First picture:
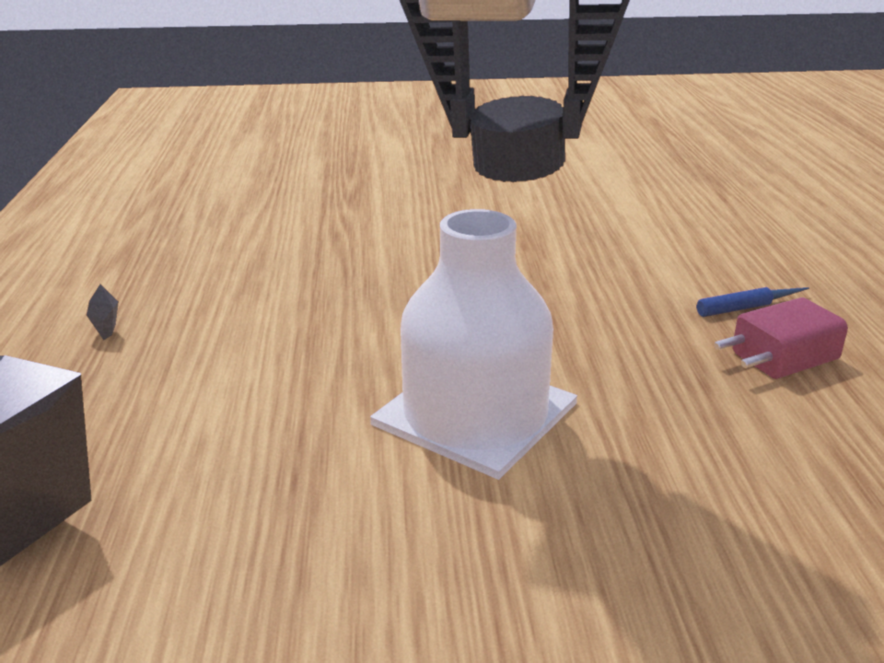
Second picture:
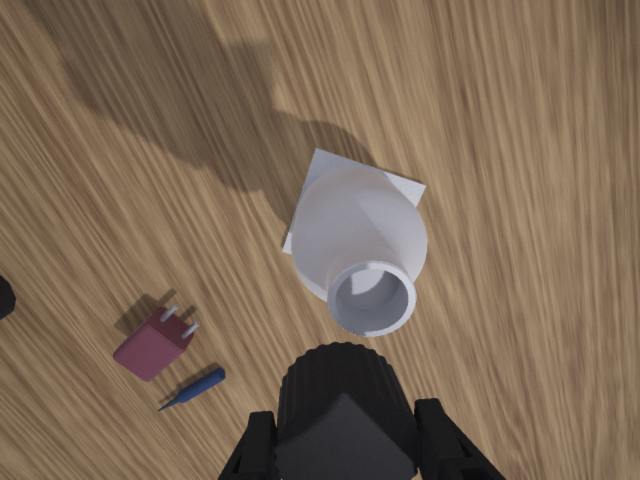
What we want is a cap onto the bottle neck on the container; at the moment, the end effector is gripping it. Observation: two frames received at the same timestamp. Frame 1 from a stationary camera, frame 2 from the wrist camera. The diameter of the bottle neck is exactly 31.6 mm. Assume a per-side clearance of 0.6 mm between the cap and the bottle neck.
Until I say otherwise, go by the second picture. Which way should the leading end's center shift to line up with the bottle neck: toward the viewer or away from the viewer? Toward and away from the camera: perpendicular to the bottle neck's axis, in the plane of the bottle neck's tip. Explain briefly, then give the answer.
The second picture: leading end at (339, 394), bottle neck at (371, 301)
The first picture: leading end at (519, 161), bottle neck at (478, 223)
Let g be the gap along the axis, d the offset away from the second picture's camera, and s the offset to the right in the second picture
s ≈ -15.1 mm
In the second picture it looks 26.2 mm out along the axis: 0.56 g + 0.83 d + 0.1 s = 26.2
In the first picture it looks 25.6 mm out along the axis: 0.92 g + 0.38 d + 0.04 s = 25.6
Solving: g = 20.4 mm, d = 19.6 mm
So: toward
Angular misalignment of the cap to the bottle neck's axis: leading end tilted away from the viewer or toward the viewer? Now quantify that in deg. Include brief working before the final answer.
If it were straight, the cap would be seen about 48° from end-on
It's seen about 42° from end-on
Its rear end leans 48 - 42 = 6° toward the viewer, so its leading end points away from the viewer
So: away, 6°
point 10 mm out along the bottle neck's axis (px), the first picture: (478, 200)
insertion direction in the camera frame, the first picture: [0.01, 0.87, 0.49]
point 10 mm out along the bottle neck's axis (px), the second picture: (375, 318)
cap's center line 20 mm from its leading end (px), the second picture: (348, 450)
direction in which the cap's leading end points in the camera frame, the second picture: [-0.02, -0.25, 0.97]
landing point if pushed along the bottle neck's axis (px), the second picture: (336, 350)
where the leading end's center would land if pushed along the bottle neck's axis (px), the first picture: (517, 206)
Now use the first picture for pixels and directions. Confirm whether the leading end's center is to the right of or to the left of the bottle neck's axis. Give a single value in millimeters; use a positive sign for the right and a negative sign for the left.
16.5
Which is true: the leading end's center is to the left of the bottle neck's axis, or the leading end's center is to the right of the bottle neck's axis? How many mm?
right, 16.5 mm
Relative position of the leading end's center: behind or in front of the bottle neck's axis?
behind
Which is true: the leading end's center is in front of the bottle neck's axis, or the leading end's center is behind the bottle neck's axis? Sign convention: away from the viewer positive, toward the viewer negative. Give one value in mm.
19.0
